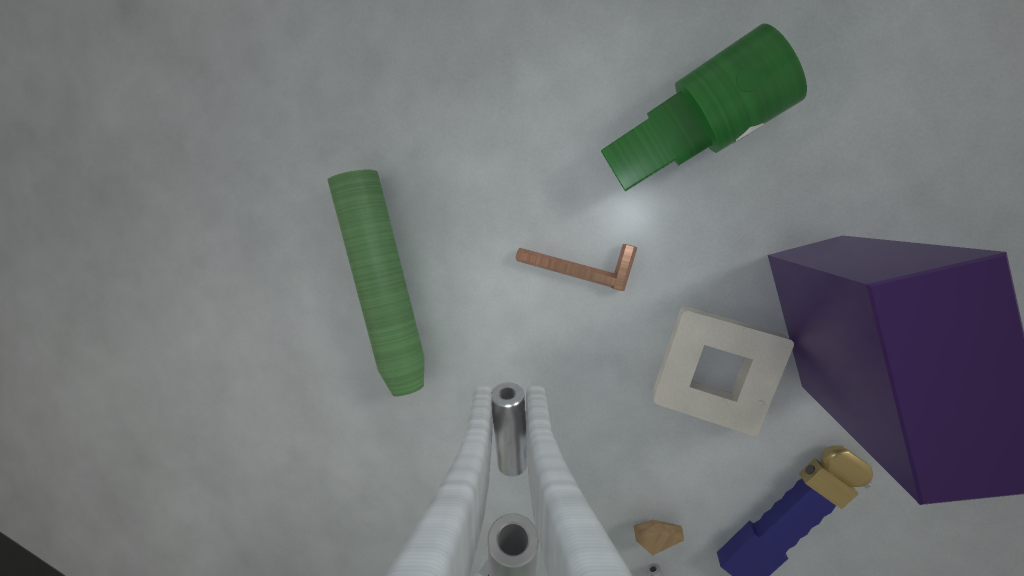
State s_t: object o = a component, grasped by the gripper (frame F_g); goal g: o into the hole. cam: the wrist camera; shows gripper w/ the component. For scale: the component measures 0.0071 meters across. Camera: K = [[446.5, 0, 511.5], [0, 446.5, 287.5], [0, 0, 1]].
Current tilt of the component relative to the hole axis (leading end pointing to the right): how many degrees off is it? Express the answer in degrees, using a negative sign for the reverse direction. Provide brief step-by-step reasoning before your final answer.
Leading end at (512, 463)
20 mm back along its center line: (507, 400)
If it were straight, that would be at (513, 408)
The difference has a component of 5.6 px to the left
At about 4.81 px/mm, that's 5.6 / 4.81 = 1.2 mm
Its back end leans asin(1.2 / 20) = 3° that way, so its leading end points to the right
Answer: +3
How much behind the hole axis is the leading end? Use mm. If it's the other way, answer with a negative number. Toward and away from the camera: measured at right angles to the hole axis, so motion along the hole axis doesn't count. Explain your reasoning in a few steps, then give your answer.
Leading end at (512, 463), hole at (513, 538)
Gap along the axis ≈ 26.1 mm
Pushed straight in, it lands at (511, 518)
Its miss has a component of 19.8 px away from the viewer
Scale that way ≈ 3.91 px/mm
Offset = 19.8 / 3.91 = 5.1 mm
Answer: +5.1
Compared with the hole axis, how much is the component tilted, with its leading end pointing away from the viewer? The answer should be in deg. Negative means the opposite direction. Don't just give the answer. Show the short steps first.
If it were straight, the component would be seen about 32° from end-on
It's seen about 38° from end-on
Its back end leans 38 - 32 = 6° away from the viewer, so its leading end points toward the viewer
Answer: -6
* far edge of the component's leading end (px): (512, 450)
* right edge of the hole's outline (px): (528, 538)
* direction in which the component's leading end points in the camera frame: [0.05, 0.86, 0.51]
